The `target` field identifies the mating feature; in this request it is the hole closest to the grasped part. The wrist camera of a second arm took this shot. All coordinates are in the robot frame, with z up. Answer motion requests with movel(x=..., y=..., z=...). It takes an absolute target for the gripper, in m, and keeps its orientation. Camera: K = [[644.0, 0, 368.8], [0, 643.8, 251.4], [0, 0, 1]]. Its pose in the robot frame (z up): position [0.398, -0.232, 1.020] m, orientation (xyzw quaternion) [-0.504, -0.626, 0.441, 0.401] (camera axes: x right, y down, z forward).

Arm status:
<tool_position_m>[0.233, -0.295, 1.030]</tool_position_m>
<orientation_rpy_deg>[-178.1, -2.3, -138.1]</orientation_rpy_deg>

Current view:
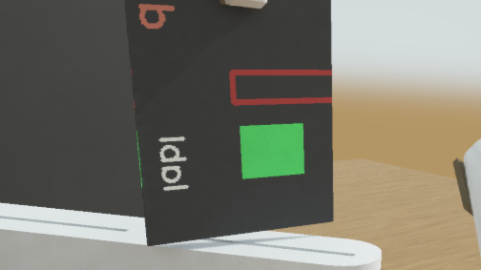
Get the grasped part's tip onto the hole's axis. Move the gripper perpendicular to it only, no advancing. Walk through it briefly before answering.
Now at [0.233, -0.295, 1.030]
Move by [0.000, 0.003, 0.000]
x: 0.233 + 0.000 = 0.233
y: -0.295 + 0.003 = -0.292
z: 1.030 + 0.000 = 1.030
=> movel(x=0.233, y=-0.292, z=1.030)
